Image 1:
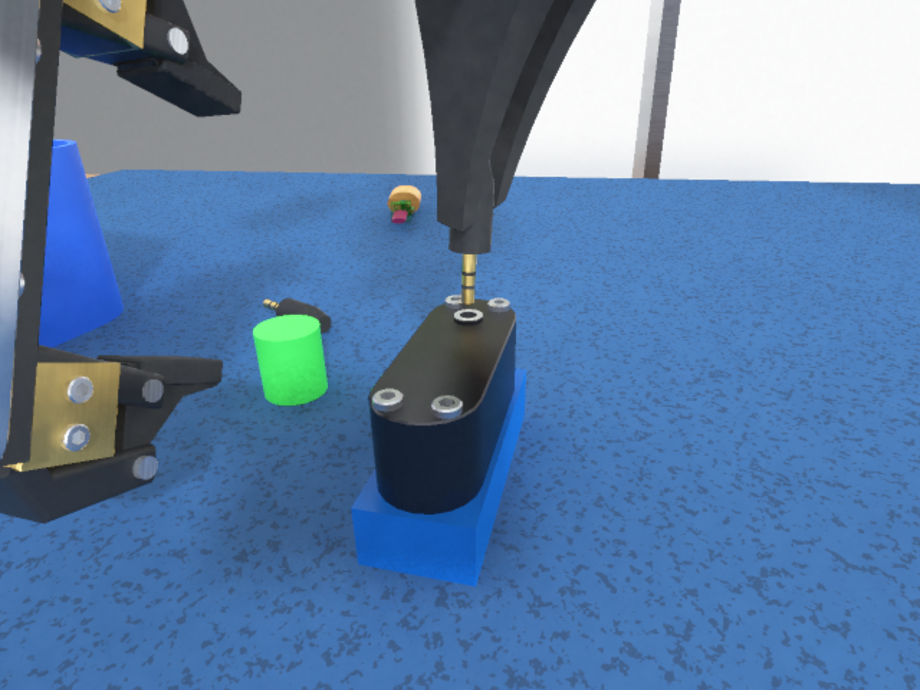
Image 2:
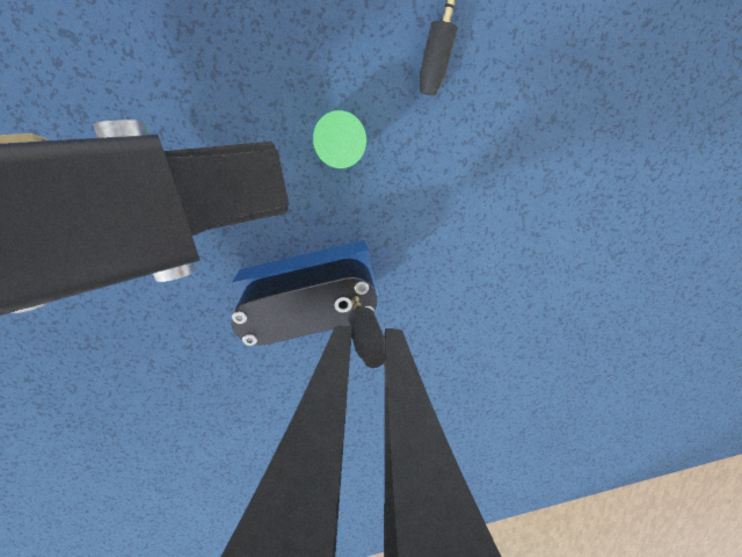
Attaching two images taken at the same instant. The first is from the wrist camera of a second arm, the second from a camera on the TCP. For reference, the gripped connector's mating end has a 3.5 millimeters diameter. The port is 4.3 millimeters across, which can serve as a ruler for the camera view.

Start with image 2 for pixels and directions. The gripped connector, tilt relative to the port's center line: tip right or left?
Left

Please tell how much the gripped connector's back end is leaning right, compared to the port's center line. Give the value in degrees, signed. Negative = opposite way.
5

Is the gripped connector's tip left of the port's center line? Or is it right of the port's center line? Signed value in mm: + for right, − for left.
5.3
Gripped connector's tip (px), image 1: (467, 303)
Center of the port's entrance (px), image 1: (468, 314)
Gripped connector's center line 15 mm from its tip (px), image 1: (469, 245)
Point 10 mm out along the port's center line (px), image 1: (467, 276)
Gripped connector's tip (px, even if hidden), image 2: (355, 299)
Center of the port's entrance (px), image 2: (343, 305)
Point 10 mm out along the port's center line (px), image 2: (344, 318)
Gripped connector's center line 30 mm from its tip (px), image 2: (370, 345)
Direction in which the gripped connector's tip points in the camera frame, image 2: [-0.20, -0.44, 0.87]
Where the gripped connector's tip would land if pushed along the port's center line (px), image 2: (355, 298)
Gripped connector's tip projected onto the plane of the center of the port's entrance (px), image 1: (467, 306)

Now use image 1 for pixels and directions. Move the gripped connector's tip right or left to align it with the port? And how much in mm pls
Right, 0.2 mm
